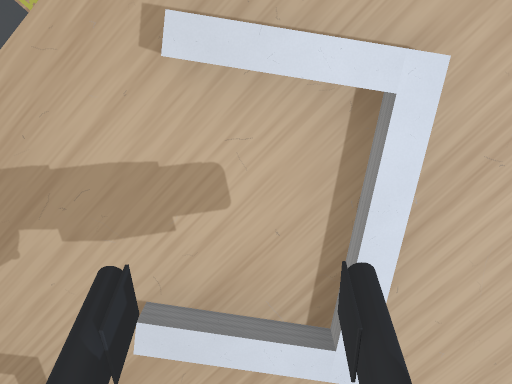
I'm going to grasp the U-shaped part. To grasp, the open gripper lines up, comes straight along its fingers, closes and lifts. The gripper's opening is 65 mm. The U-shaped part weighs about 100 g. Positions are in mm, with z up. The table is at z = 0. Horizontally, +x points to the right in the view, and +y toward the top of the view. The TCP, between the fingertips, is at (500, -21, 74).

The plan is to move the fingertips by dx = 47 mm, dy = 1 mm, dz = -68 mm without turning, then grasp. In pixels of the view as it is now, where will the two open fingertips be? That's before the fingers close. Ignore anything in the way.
(276, 218) and (419, 216)

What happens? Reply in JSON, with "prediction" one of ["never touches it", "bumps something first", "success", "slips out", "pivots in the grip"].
{"prediction": "success"}
